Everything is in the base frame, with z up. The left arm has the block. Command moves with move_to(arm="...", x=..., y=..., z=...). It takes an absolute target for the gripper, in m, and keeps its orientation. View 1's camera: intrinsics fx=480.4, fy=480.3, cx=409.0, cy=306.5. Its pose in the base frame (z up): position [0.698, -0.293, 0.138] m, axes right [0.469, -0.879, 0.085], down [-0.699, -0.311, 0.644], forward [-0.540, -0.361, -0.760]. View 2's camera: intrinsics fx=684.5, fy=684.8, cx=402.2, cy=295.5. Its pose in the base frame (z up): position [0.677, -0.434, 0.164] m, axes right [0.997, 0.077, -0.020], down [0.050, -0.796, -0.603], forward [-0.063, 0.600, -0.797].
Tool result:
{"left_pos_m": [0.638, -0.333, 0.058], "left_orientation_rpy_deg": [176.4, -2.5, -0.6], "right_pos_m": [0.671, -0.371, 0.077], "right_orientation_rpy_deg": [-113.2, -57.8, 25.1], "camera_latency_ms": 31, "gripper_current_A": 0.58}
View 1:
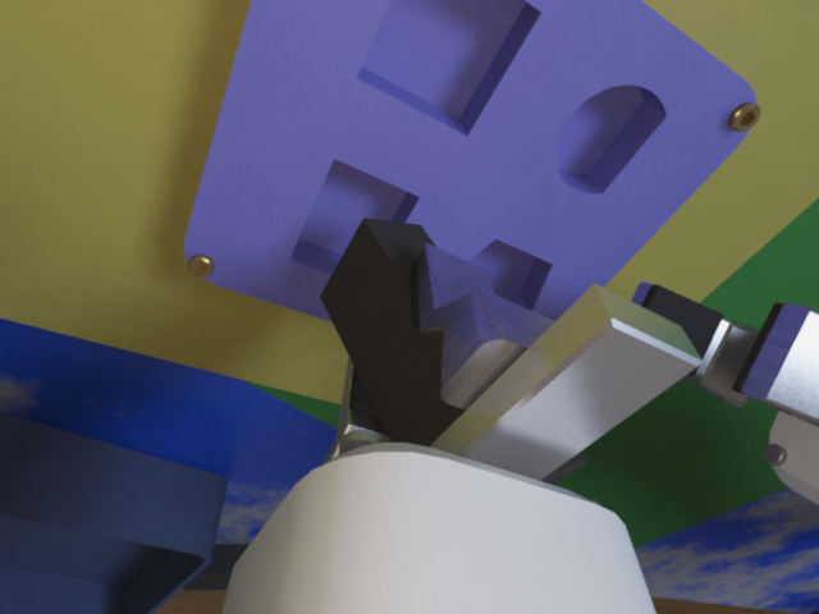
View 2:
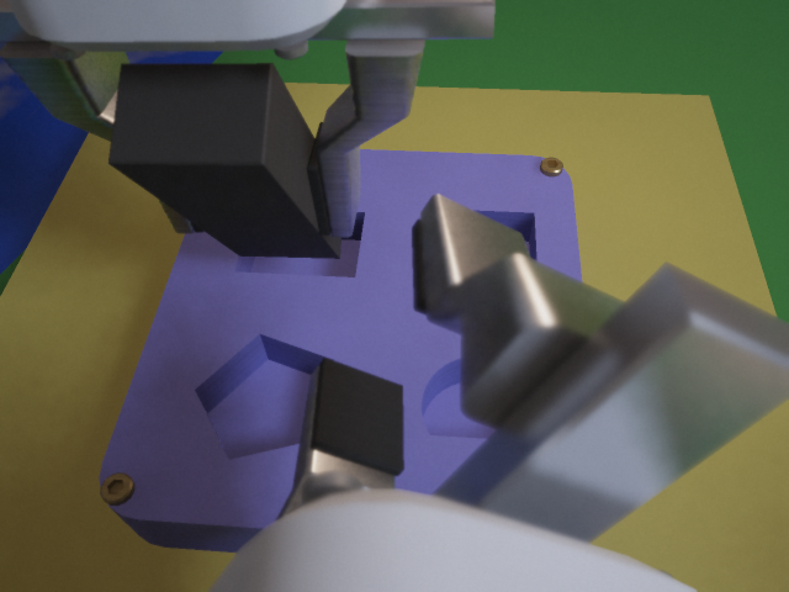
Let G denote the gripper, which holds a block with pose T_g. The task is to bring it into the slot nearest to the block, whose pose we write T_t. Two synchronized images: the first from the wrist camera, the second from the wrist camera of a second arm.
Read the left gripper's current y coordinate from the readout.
-0.333 m
